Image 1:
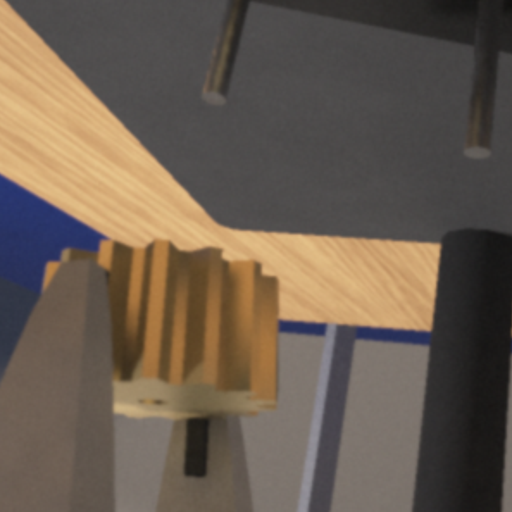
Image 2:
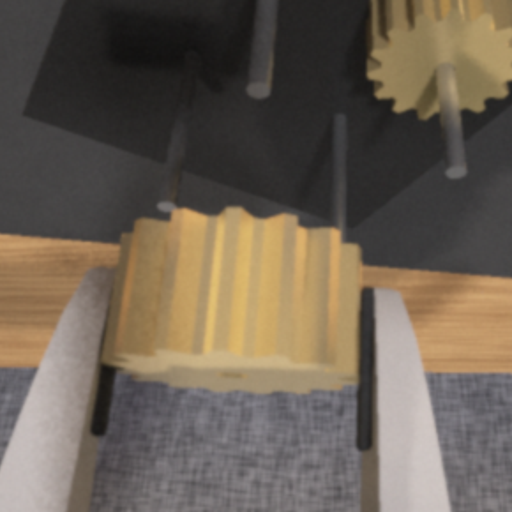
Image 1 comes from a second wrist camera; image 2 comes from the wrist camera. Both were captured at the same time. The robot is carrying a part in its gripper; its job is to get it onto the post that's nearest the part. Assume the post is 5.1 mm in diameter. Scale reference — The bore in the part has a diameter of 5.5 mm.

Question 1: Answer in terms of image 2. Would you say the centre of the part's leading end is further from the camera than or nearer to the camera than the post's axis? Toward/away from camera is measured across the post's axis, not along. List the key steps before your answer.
Image 2: leading end at (243, 253), post at (258, 90)
Image 1: leading end at (164, 283), post at (213, 98)
Let g be the gap along the axis, d the offset away from image 2's camera, and s the offset to the right in image 2
s ≈ 0.3 mm
In image 2 it looks 29.4 mm out along the axis: 0.74 g + 0.67 d = 29.4
In image 1 it looks 35.1 mm out along the axis: 0.87 g - 0.24 d - 0.43 s = 35.1
Solving: g = 40.3 mm, d = -0.6 mm
So: Nearer
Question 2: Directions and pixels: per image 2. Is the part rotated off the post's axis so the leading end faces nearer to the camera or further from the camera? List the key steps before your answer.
Leading end at (243, 253)
20 mm back along its center line: (233, 365)
If it were straight, that would be at (233, 359)
The difference has a component of 7.5 px further from the camera
At about 2.12 px/mm, that's 7.5 / 2.12 = 3.5 mm
Its rear end leans asin(3.5 / 20) = 10° that way, so its leading end points nearer to the camera
So: Nearer
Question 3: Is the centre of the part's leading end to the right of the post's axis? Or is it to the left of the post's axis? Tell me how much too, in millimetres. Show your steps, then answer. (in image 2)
Leading end at (243, 253), post at (258, 90)
Gap along the axis ≈ 40.3 mm
Pushed straight on, it lands at (260, 88)
Its miss has a component of 1.4 px to the right
Scale that way ≈ 4.68 px/mm
Offset = 1.4 / 4.68 = 0.3 mm
So: 0.3 mm right
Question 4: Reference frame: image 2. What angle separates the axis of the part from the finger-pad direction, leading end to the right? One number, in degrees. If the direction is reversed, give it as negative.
0
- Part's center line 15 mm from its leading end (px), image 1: (157, 363)
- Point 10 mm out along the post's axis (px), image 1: (203, 141)
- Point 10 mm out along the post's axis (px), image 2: (254, 126)
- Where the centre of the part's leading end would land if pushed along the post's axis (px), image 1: (210, 97)
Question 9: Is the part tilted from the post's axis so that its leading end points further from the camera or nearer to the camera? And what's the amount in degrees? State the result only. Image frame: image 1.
5 degrees further
